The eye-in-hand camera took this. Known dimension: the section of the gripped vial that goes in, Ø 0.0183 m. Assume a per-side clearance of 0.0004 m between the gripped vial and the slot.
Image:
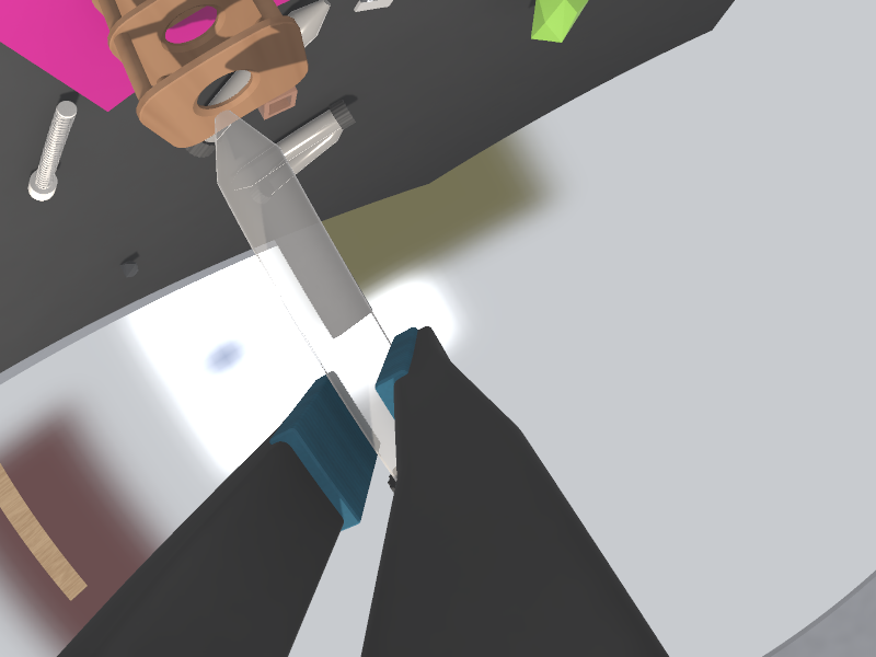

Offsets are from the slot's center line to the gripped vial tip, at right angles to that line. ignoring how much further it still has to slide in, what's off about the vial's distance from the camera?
it's too close
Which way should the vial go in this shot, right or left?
It should go right.
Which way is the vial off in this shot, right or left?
It's off to the left.
